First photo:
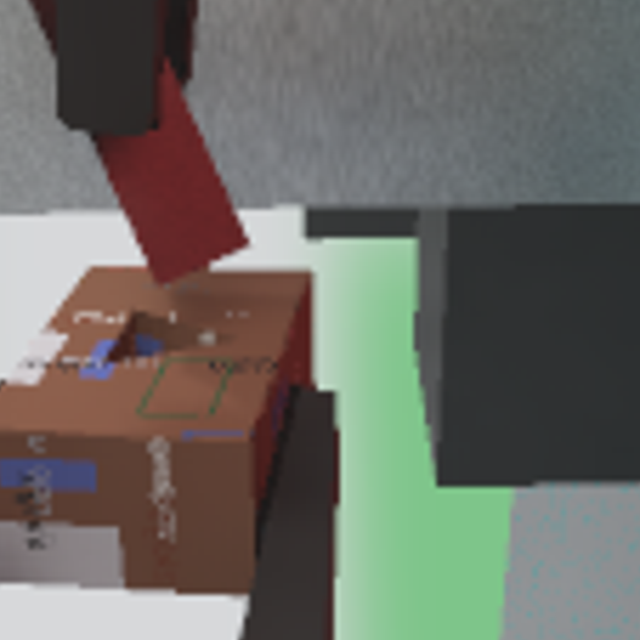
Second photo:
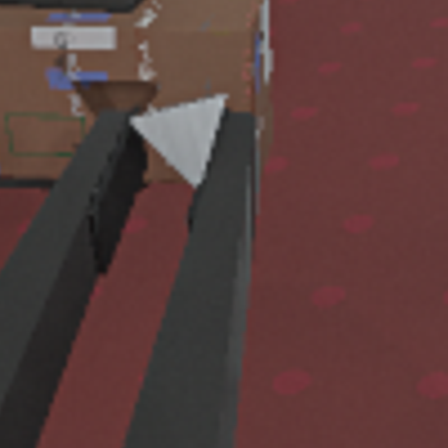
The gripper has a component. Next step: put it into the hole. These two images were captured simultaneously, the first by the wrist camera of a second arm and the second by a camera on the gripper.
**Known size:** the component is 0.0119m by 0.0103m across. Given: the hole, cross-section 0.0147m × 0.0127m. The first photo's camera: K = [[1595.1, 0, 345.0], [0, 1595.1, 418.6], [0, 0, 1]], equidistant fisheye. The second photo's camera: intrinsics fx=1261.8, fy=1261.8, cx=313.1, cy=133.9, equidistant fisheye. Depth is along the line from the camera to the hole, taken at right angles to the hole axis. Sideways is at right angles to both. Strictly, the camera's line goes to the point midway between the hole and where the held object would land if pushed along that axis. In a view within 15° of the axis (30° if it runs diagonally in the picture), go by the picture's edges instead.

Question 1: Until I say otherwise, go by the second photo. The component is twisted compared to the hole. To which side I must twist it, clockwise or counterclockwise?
Clockwise
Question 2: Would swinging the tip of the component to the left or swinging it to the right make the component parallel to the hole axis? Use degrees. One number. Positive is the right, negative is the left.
0
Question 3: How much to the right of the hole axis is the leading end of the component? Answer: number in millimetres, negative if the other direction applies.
9.4
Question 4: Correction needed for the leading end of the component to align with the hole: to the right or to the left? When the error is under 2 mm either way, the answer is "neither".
left
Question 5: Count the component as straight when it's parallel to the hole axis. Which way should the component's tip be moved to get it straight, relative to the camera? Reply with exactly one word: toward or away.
toward
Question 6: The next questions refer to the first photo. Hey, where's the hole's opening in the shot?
(159, 337)
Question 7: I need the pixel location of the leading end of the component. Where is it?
(191, 272)
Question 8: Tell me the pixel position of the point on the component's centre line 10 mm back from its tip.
(152, 186)
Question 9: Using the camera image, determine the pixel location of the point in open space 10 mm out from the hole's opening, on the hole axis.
(153, 242)
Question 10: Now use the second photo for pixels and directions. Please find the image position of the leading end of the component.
(177, 127)
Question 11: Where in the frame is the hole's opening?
(117, 106)
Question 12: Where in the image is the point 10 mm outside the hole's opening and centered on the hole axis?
(100, 137)
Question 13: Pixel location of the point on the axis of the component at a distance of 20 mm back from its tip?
(181, 131)
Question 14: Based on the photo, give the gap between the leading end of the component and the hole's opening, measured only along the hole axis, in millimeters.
3.3 mm
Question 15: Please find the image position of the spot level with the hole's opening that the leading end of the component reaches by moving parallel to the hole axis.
(182, 117)
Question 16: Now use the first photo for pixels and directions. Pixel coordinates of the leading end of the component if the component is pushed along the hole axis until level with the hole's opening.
(193, 302)
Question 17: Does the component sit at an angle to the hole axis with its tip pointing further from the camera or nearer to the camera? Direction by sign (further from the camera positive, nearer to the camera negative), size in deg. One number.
-20
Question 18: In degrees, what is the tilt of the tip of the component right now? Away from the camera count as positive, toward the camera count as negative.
-20°
